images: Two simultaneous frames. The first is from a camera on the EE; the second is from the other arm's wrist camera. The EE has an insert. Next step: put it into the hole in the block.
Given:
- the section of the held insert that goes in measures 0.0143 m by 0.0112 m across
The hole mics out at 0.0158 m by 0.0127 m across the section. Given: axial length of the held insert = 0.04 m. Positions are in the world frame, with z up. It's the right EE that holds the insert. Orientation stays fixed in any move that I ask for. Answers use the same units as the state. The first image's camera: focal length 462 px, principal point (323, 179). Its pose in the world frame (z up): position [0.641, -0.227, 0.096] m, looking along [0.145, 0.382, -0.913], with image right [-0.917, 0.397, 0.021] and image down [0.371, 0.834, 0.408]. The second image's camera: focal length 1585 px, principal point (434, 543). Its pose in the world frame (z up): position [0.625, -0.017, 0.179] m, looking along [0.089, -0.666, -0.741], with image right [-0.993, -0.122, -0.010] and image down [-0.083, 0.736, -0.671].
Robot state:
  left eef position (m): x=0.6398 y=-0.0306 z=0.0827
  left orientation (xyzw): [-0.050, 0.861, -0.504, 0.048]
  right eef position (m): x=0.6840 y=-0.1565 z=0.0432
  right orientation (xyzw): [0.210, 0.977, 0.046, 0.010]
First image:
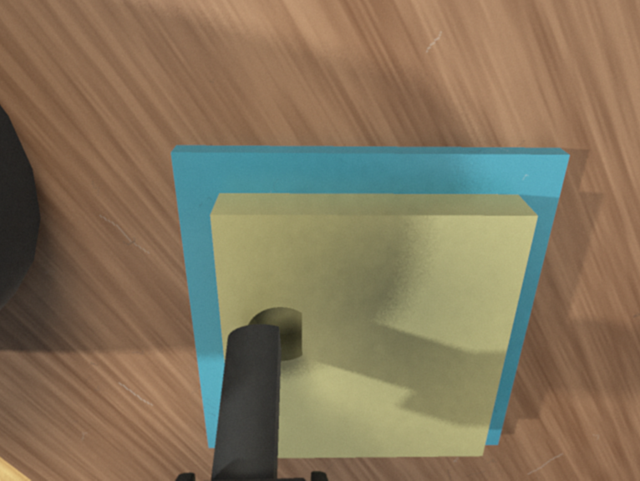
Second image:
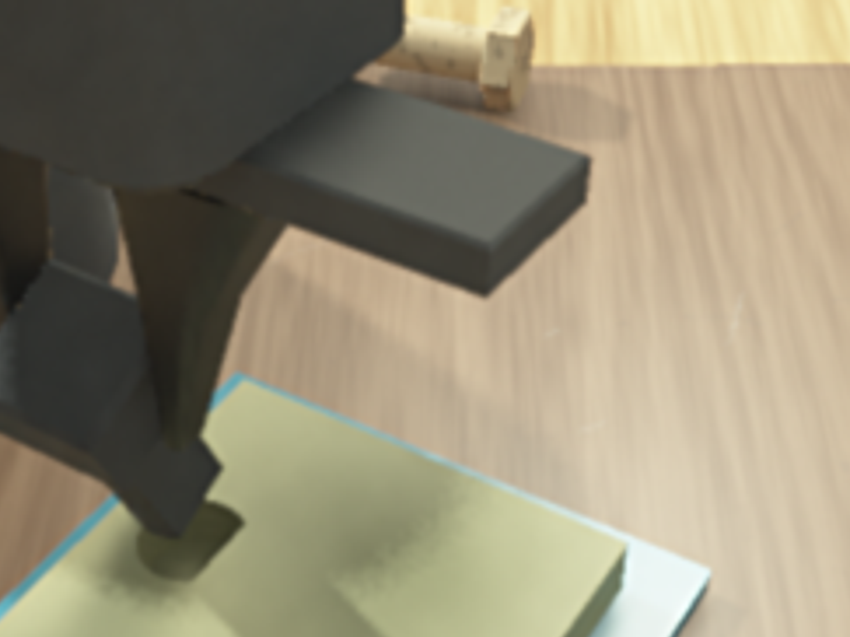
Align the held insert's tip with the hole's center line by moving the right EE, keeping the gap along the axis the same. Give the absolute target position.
x=0.6817 y=-0.1521 z=0.0432
